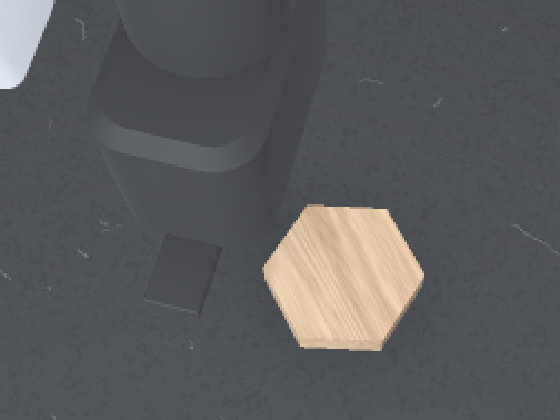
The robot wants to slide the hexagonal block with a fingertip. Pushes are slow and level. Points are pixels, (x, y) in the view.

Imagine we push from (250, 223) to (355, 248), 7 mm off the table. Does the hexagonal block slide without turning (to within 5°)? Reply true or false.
false
